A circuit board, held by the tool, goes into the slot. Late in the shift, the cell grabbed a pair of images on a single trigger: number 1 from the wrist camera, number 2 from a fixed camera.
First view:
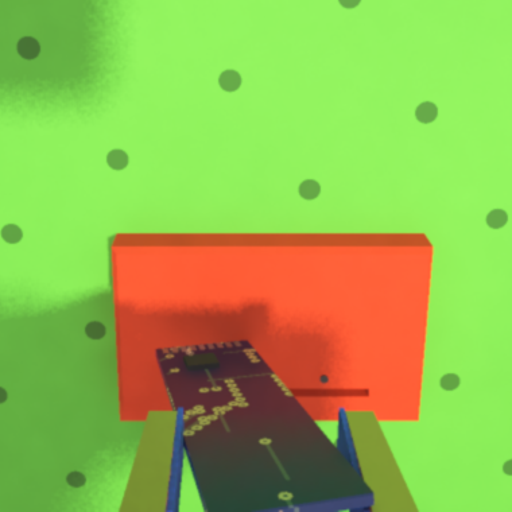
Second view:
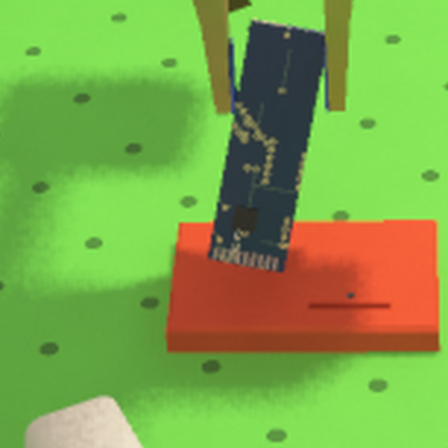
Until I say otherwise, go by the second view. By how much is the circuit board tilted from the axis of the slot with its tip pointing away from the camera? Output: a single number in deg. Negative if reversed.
-17
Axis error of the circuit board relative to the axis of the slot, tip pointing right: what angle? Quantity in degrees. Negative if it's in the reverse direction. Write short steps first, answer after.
Tip at (245, 265)
50 mm back along its center line: (278, 88)
If it were straight, that would be at (234, 112)
The difference has a component of 44.3 px right
At about 3.86 px/mm, that's 44.3 / 3.86 = 11.5 mm
Its back end leans asin(11.5 / 50) = 13° that way, so its tip points left
So: -13
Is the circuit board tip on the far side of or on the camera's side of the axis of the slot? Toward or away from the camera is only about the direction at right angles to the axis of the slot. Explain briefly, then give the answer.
The second view: tip at (245, 265), slot at (350, 305)
The first view: tip at (202, 347), slot at (323, 392)
Let g be the gap along the axis, d the offset away from the second view's camera, and s the offset to the right in the second view
s ≈ -26.9 mm
In the second view it looks 11.5 mm out along the axis: 0.76 g + 0.65 d + 0.02 s = 11.5
In the first view it looks -13.5 mm out along the axis: 0.63 g - 0.77 d + 0.11 s = -13.5
Solving: g = 2.4 mm, d = 15.7 mm
So: Far side
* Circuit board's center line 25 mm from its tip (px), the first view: (224, 387)
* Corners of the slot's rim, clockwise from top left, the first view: (277, 388), (369, 388), (368, 396), (277, 396)
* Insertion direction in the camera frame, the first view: [0.00, -0.24, 0.97]
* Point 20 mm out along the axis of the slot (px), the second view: (347, 245)
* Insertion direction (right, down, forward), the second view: [0.06, 0.87, 0.49]
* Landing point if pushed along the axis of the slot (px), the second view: (246, 272)
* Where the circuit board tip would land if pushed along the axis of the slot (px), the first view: (202, 341)
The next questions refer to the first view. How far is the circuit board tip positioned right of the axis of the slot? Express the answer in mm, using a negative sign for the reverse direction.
-26.7
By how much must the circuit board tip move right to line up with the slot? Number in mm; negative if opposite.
26.7
